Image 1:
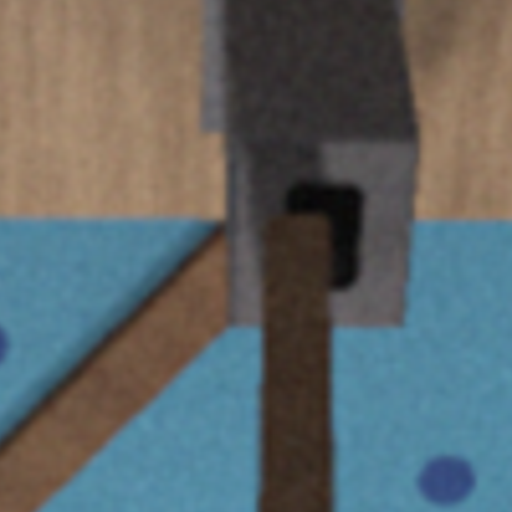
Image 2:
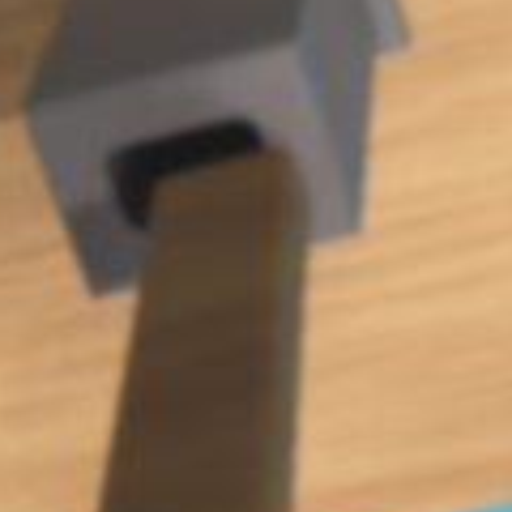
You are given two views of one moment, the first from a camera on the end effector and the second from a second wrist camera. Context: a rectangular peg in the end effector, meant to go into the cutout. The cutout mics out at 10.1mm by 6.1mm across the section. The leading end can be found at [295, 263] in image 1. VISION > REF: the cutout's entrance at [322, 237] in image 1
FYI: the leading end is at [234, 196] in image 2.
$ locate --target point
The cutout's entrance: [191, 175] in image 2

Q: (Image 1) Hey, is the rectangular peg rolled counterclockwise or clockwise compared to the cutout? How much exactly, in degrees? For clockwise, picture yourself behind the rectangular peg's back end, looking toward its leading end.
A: 0.5 deg counterclockwise
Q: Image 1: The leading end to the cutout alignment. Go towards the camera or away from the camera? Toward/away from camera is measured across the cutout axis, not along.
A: towards
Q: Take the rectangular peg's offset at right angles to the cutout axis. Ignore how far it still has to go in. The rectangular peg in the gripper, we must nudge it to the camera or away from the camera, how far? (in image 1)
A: To the camera, 1.9 mm.
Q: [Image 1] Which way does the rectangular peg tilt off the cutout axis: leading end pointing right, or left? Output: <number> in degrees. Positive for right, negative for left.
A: 2.6
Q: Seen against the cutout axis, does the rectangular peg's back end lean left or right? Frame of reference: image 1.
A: left
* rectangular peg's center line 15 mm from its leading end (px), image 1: [295, 387]
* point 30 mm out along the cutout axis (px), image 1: [347, 499]
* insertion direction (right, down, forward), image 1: [0.00, -0.57, 0.82]
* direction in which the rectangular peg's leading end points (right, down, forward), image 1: [0.05, -0.58, 0.81]
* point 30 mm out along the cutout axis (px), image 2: [125, 444]
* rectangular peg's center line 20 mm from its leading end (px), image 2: [212, 377]
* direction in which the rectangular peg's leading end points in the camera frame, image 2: [-0.04, -0.39, 0.92]
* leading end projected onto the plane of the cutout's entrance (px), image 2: [234, 194]
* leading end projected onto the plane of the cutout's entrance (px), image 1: [295, 260]
